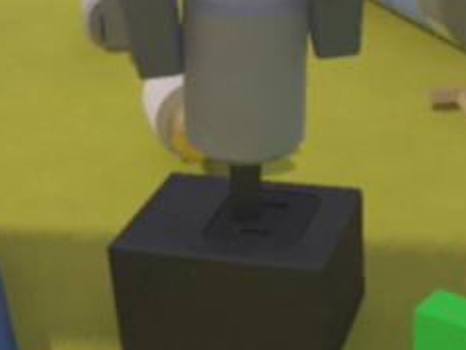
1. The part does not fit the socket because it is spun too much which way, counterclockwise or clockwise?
counterclockwise
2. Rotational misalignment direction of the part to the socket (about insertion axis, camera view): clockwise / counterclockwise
counterclockwise
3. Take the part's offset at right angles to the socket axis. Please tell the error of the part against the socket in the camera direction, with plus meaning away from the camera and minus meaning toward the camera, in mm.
+2.1 mm
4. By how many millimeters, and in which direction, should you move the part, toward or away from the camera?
2.1 mm toward the camera
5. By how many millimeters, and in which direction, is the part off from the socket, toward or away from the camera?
2.1 mm away from the camera
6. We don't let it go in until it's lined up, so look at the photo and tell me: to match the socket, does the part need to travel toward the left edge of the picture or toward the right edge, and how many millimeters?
Toward the right edge, 3.8 mm
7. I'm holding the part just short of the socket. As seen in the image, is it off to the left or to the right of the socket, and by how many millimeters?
To the left, 3.8 mm
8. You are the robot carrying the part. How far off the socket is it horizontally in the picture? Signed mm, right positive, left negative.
-3.8 mm
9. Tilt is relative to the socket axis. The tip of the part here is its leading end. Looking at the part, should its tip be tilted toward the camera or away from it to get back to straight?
toward
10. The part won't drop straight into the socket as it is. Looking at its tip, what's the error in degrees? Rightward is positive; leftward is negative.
-3°
